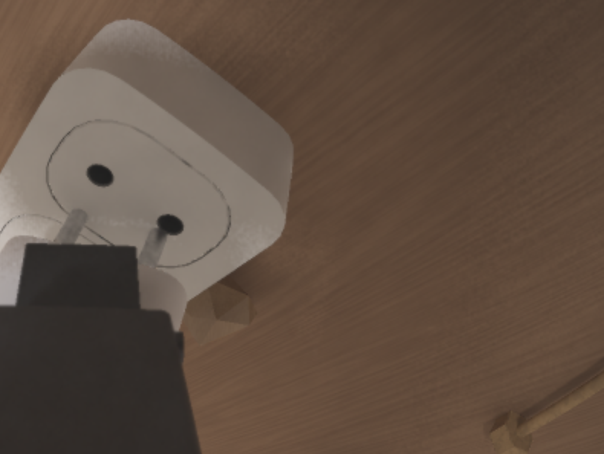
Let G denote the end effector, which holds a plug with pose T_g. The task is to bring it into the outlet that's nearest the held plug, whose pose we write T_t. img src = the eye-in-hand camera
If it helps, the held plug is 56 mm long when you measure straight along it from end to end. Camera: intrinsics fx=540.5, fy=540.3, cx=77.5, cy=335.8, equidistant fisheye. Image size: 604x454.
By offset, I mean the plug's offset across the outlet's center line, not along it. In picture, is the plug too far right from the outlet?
No
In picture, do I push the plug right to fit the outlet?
Yes
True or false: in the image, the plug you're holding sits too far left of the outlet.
True
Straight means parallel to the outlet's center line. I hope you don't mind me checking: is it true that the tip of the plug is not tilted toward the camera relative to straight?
Yes
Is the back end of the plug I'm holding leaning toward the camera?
Yes.
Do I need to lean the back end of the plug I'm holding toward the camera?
No.
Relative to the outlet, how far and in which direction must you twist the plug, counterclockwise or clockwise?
Twist it 29.2° clockwise.
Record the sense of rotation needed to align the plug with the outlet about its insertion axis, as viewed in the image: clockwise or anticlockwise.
clockwise
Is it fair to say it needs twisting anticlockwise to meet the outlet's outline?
No
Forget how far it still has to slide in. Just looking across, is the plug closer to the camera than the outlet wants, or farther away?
farther away
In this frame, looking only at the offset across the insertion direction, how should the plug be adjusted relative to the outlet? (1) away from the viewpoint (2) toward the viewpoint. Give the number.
2
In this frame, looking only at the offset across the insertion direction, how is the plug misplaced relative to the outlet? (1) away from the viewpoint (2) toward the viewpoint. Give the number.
1
